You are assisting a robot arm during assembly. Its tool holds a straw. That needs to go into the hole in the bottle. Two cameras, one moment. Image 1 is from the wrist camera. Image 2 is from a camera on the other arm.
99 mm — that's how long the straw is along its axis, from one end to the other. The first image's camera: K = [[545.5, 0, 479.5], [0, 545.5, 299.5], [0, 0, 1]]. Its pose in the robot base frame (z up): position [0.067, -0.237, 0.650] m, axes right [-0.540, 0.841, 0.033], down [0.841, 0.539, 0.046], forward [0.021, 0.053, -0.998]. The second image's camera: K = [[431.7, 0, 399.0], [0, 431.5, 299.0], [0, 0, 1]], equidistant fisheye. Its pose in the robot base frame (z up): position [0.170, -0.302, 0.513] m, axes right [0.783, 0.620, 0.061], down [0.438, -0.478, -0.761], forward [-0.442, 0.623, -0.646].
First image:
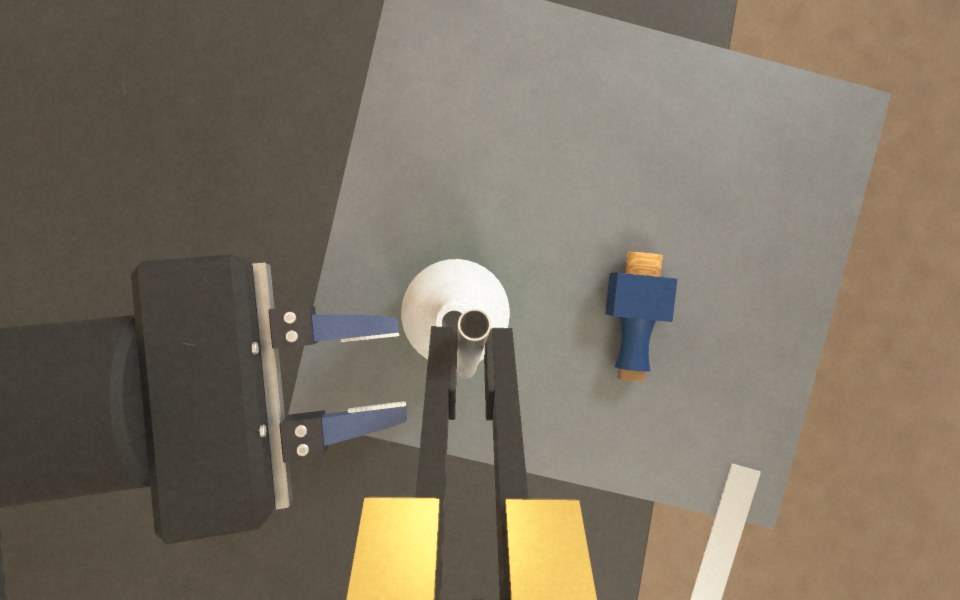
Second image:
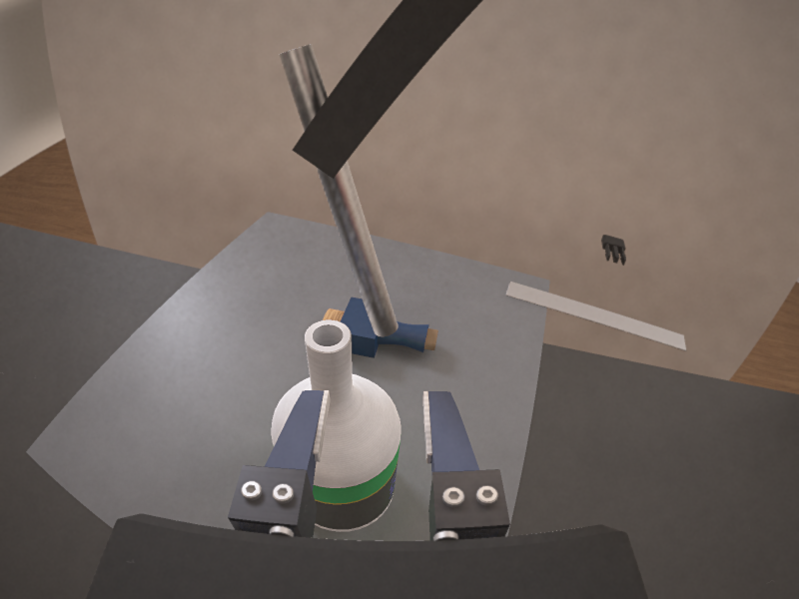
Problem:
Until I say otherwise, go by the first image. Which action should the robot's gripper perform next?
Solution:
Swing the straw's back end 17 deg down in the image, pivoting on its tip. Move the straw 5.4 mm left and 20.6 mm up in the image. Then guide it straight in.
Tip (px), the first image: (465, 368)
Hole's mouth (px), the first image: (454, 322)
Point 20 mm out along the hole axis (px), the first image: (453, 327)
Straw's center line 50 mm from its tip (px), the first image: (469, 351)
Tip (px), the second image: (385, 328)
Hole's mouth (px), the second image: (327, 335)
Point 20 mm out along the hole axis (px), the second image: (324, 292)
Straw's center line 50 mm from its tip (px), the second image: (345, 206)
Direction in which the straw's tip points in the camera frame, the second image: [0.23, 0.77, 0.59]
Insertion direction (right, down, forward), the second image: [-0.06, 0.76, 0.65]
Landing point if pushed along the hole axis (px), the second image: (385, 331)
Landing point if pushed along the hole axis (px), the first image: (465, 367)
